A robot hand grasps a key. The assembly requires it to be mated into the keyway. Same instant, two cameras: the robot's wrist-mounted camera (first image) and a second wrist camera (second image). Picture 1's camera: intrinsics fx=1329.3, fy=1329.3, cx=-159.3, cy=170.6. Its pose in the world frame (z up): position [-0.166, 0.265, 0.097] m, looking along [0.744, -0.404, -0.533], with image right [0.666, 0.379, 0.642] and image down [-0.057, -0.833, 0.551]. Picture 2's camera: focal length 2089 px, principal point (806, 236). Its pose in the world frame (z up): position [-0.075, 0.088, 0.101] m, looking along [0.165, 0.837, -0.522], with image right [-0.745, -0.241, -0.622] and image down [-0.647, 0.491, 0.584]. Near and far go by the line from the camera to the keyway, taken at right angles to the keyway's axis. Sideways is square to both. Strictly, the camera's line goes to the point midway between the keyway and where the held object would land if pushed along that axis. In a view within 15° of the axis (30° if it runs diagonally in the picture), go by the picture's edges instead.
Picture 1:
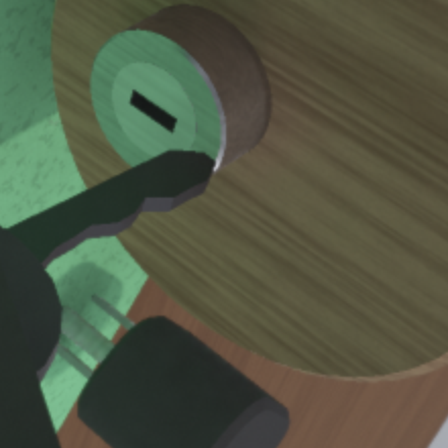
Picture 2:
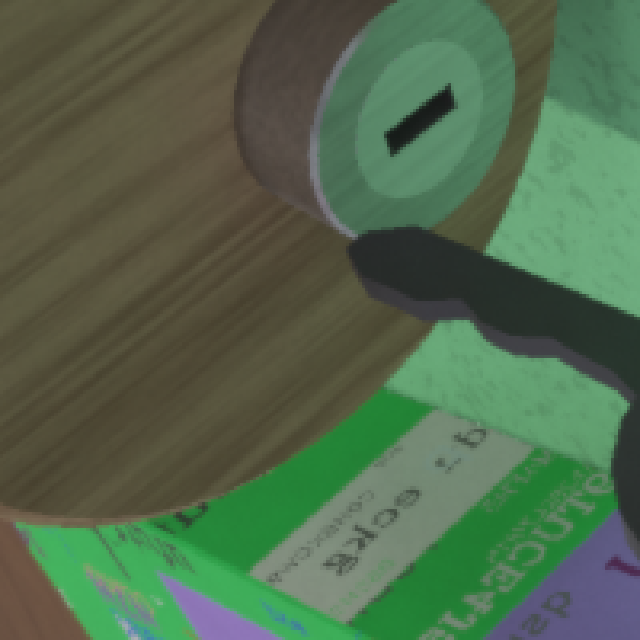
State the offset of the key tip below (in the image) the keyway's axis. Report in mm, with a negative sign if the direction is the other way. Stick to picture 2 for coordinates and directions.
10.6
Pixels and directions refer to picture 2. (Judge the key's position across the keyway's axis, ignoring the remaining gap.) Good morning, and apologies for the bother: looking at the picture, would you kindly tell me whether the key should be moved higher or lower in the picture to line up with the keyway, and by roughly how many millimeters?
Higher, by 10.6 mm
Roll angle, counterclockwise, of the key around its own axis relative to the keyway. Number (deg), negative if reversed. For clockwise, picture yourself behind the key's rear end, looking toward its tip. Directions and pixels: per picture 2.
0.0
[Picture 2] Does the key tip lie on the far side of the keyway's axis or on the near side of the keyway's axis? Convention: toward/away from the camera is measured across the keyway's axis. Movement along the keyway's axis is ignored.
Near side
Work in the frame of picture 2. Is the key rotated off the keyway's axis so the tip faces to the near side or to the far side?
Near side
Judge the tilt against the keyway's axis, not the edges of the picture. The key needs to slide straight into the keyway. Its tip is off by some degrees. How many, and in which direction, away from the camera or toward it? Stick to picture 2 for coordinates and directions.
3.2 degrees, toward the camera.
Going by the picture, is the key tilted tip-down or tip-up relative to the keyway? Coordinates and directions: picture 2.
tip-down
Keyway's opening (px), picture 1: (153, 111)
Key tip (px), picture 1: (208, 163)
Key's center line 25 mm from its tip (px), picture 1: (38, 248)
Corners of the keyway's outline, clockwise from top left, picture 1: (133, 88), (177, 118), (173, 133), (129, 103)
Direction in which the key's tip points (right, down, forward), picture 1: [0.83, -0.35, 0.44]
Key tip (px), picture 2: (357, 250)
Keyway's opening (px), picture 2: (420, 119)
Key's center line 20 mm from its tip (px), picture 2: (577, 344)
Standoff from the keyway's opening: 4.4 mm
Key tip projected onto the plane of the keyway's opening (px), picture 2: (317, 228)
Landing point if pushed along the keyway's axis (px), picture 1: (232, 147)
